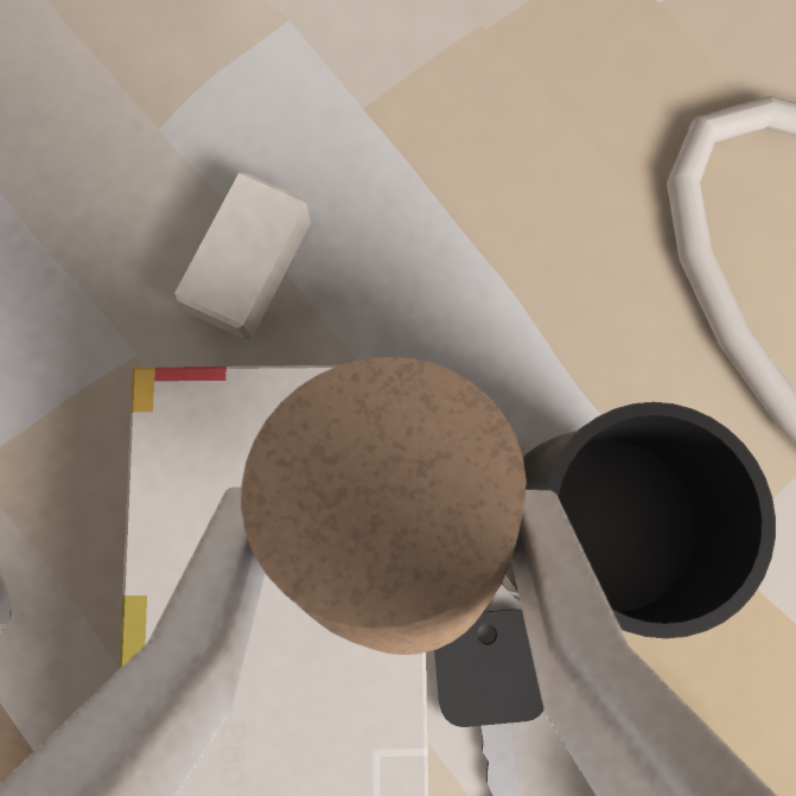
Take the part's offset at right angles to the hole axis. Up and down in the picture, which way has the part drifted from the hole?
Down

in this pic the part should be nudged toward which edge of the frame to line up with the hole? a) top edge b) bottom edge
a

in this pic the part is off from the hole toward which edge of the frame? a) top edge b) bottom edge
b

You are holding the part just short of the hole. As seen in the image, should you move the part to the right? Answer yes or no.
Yes

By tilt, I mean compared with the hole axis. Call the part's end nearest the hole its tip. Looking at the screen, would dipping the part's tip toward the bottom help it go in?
No

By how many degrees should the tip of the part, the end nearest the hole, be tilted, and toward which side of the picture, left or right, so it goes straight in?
5.8° to the left
